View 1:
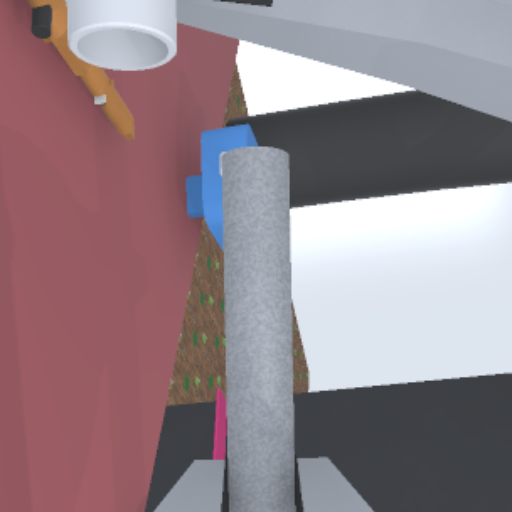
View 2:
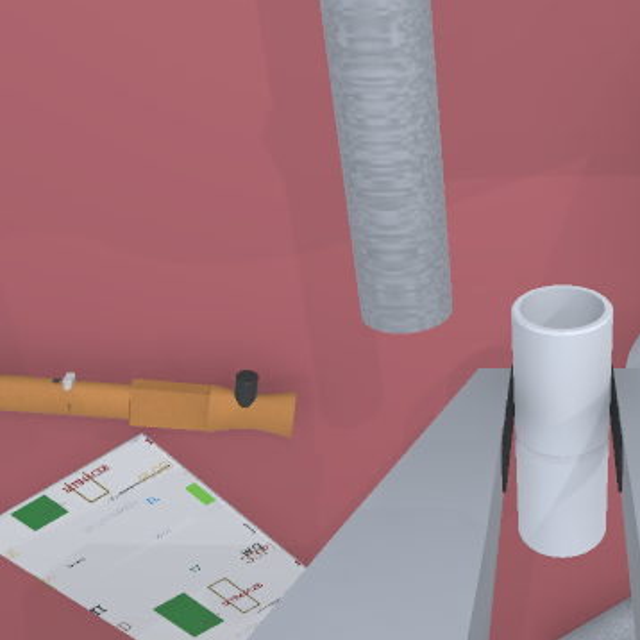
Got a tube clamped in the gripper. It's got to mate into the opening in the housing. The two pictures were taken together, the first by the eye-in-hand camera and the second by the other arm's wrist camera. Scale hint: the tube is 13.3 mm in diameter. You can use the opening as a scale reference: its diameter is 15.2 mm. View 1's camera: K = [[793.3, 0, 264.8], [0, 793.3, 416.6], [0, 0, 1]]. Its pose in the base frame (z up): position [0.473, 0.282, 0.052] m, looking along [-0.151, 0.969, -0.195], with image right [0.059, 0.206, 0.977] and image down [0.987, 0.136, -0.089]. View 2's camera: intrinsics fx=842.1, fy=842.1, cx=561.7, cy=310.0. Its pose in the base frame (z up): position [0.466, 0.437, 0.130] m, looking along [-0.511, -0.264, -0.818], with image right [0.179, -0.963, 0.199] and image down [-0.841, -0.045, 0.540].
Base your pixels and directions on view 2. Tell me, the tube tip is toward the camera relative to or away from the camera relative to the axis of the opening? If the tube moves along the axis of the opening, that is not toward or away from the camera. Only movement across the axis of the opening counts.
Toward
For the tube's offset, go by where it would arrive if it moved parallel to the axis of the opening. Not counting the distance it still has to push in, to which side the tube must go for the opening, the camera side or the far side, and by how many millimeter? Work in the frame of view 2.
To the far side, 19.6 mm.
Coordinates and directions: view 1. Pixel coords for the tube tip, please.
x=255, y=156
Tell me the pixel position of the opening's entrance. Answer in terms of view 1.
x=123, y=49
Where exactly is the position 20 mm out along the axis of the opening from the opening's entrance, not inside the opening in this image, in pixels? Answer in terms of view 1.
x=126, y=169
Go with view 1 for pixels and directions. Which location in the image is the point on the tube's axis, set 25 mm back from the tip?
x=257, y=284
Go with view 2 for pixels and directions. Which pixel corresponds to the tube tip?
x=407, y=310
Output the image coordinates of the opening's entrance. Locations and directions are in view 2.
x=562, y=307
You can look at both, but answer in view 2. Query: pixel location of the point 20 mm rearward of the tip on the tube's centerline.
x=394, y=182
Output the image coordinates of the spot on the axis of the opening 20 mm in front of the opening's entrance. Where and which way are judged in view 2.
x=562, y=201
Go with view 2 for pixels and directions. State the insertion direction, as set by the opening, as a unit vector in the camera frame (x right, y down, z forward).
[0.00, 0.87, 0.48]
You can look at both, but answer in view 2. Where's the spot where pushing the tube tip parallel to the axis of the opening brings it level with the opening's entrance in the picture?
x=414, y=375
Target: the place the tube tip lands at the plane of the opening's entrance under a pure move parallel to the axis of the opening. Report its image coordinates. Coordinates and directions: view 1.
x=254, y=98
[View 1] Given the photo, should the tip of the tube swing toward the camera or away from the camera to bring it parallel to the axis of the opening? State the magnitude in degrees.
0°
